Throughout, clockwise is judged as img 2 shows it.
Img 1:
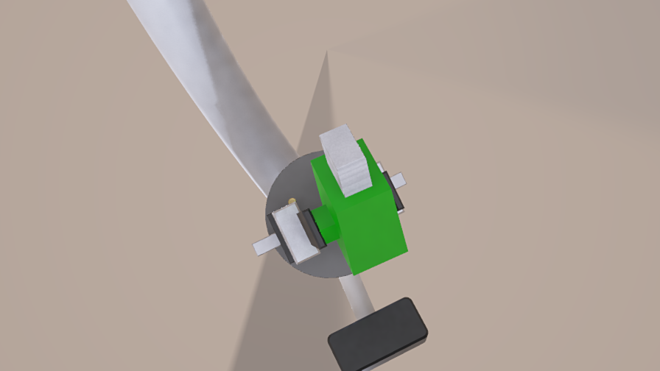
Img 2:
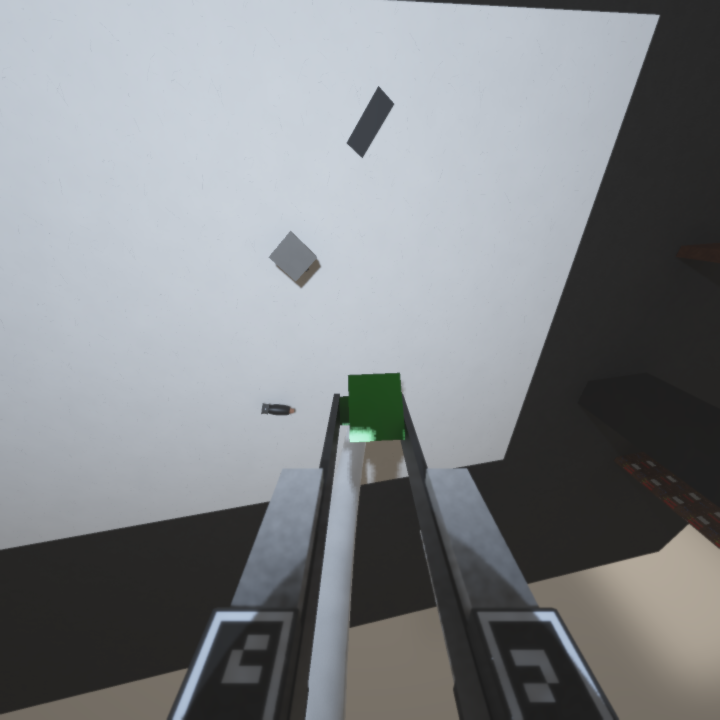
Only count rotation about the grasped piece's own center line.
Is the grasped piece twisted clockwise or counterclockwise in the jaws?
counterclockwise
